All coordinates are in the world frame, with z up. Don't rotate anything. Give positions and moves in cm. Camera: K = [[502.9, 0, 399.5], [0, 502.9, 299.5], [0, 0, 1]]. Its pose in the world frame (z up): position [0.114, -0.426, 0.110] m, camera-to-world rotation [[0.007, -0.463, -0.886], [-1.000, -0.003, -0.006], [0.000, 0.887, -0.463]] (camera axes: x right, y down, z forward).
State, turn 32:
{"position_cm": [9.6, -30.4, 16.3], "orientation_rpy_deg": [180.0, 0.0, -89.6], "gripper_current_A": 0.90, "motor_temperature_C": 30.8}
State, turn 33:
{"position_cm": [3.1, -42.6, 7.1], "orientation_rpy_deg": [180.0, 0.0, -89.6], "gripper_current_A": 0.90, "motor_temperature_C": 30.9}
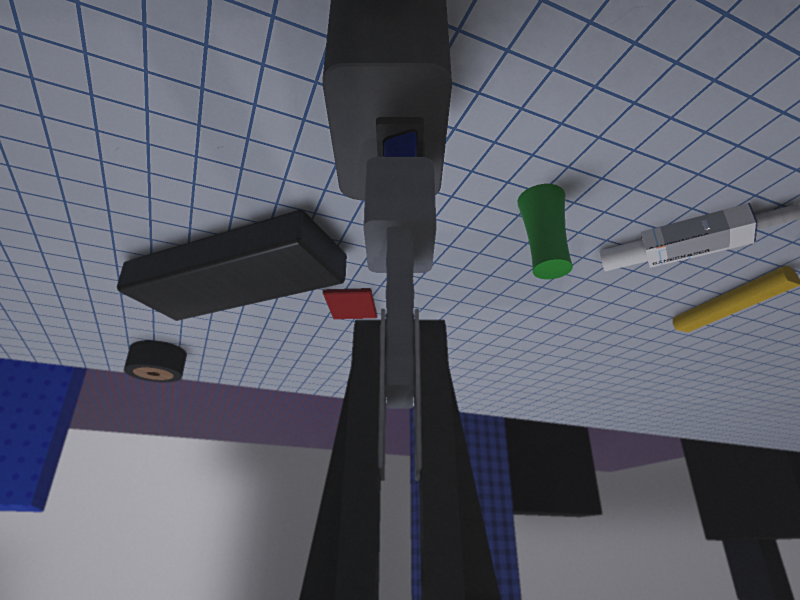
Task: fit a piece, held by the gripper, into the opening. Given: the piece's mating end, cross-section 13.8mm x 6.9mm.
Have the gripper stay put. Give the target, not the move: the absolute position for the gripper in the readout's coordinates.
[3.1, -42.6, 7.1]

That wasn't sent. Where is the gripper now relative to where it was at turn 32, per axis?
[-6.5, -12.2, -9.2]

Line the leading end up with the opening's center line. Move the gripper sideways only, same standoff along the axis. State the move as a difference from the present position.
[0.0, 0.0, 0.0]
